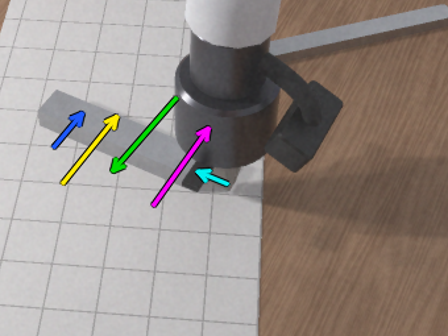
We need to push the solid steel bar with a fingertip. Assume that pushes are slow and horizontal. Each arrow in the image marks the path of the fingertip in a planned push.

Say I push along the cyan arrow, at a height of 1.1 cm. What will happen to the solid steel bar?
It slides along with almost no turn.

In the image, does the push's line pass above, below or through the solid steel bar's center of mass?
Through it

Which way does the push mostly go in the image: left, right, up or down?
left
